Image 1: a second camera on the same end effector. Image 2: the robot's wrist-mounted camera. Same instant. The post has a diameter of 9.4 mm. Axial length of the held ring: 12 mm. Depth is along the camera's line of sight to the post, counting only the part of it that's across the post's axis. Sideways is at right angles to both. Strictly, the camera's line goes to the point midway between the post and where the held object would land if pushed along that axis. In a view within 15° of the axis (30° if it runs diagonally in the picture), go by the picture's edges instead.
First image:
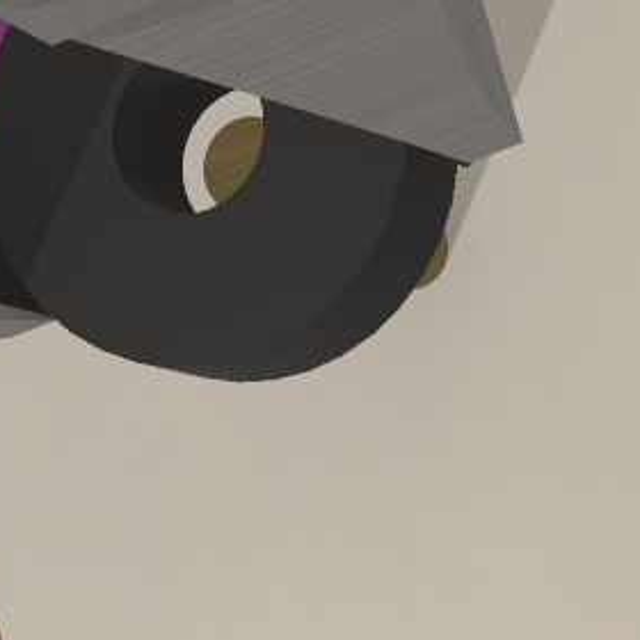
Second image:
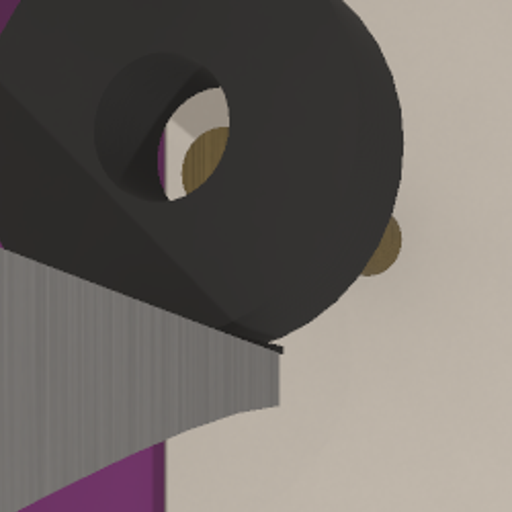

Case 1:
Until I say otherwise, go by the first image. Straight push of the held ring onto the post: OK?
Yes. It's lined up and straight, so push it straight on.
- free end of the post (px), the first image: (248, 166)
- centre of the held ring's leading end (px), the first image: (252, 163)
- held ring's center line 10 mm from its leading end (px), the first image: (200, 137)
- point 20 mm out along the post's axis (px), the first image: (137, 108)
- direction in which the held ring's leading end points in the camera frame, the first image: [0.25, 0.00, 0.97]
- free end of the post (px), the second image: (221, 171)
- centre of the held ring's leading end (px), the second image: (219, 156)
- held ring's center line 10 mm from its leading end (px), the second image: (173, 133)
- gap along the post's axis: 1.7 mm
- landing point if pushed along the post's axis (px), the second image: (227, 160)
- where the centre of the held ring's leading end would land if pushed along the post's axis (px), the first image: (260, 168)
